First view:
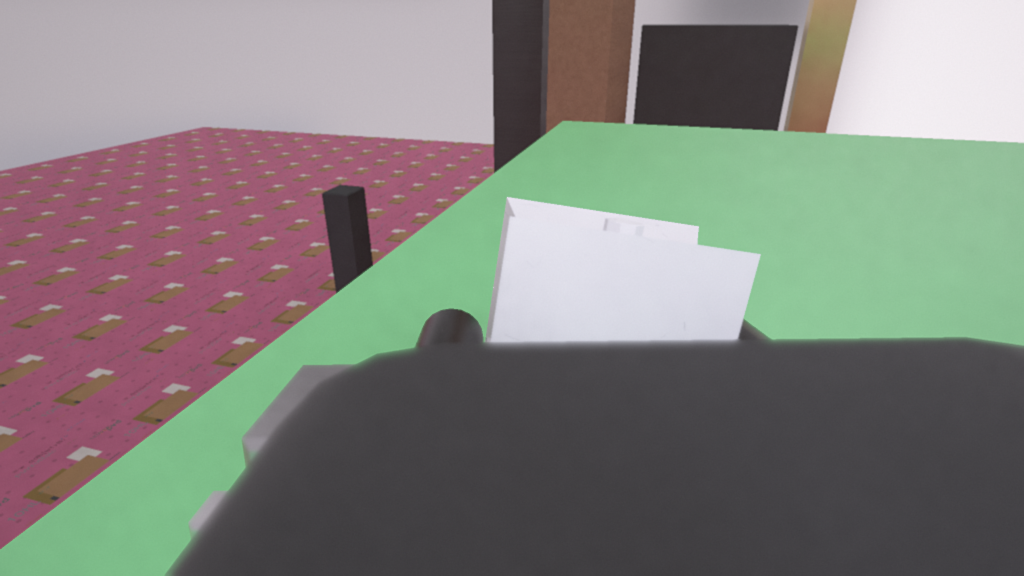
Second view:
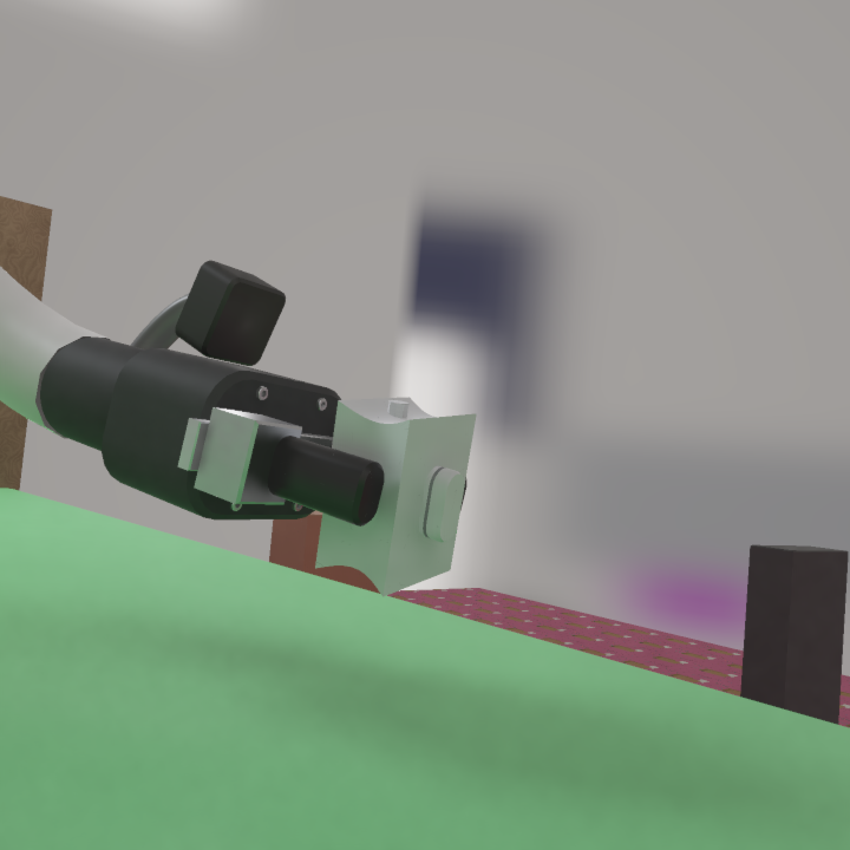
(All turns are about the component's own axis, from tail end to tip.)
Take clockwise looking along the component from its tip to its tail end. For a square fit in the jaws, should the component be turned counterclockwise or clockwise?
Clockwise

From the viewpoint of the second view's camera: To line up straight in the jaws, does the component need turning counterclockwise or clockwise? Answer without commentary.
Clockwise
